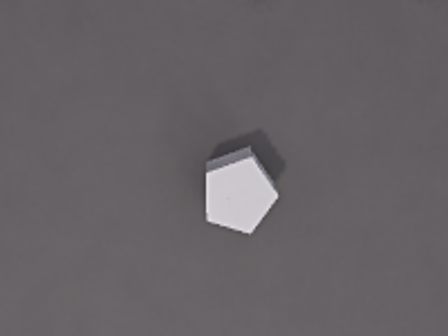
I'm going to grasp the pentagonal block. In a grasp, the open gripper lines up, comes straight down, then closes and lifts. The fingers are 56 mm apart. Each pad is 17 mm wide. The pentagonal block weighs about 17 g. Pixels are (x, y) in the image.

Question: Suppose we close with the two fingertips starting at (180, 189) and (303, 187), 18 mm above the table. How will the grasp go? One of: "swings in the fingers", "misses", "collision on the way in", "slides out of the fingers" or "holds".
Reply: holds
